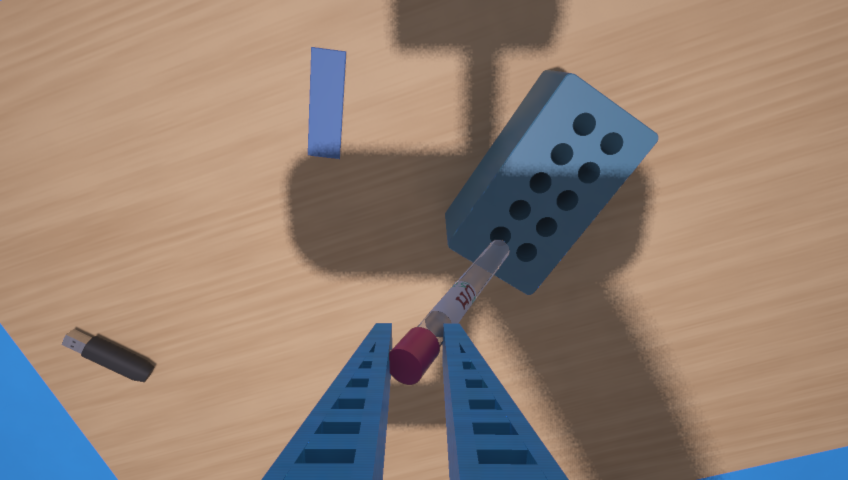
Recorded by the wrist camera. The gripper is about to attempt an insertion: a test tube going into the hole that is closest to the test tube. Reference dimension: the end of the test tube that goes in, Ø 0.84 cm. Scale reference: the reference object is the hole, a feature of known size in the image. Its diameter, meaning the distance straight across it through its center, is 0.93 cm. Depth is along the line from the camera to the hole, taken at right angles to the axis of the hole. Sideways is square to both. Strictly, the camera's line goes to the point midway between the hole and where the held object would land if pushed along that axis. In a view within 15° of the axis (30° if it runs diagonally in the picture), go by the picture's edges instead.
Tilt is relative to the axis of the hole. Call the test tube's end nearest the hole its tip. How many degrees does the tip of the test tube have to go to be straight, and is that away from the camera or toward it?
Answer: 10°, toward the camera
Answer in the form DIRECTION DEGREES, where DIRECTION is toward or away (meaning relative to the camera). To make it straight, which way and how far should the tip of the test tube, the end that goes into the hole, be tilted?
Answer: toward 10
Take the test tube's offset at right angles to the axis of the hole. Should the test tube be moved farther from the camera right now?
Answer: Yes
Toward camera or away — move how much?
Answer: 3.0 mm away from the camera.
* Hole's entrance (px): (500, 236)
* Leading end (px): (499, 249)
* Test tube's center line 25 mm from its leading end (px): (479, 273)
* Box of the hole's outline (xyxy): [489, 226, 511, 246]
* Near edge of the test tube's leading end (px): (497, 240)
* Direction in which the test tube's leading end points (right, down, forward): [0.41, -0.31, 0.85]
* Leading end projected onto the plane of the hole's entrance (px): (493, 231)
